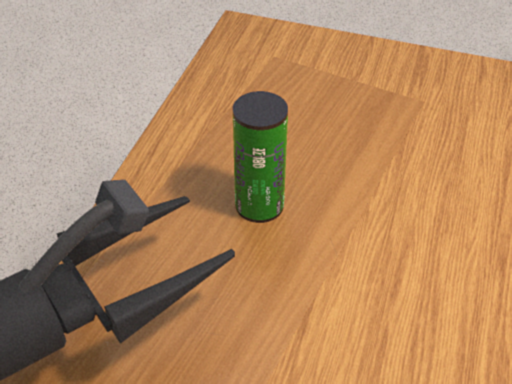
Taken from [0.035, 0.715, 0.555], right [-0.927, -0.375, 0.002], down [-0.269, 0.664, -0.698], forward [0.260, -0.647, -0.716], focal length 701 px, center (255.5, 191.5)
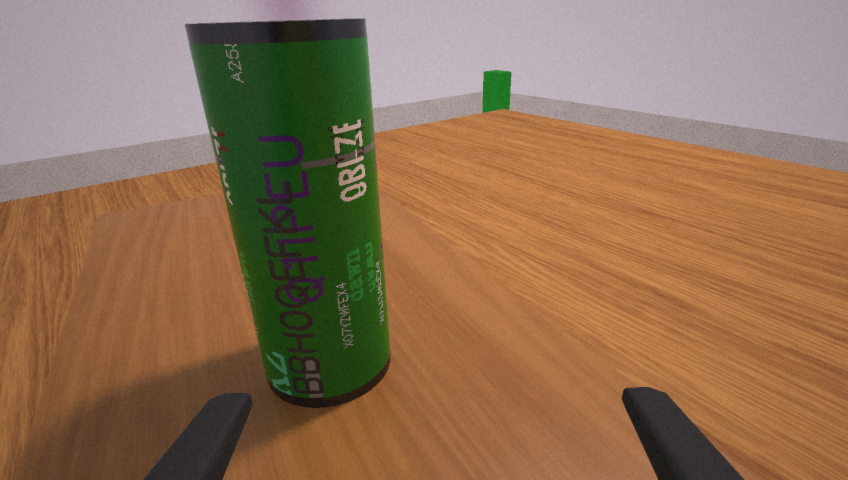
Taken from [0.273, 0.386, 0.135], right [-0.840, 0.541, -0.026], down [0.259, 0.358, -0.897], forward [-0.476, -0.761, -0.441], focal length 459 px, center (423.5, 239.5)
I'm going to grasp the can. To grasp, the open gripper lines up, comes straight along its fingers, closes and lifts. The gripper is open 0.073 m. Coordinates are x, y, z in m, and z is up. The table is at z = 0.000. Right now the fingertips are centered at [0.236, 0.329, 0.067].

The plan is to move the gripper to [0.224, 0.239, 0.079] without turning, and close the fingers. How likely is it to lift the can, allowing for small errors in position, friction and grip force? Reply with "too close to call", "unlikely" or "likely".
too close to call
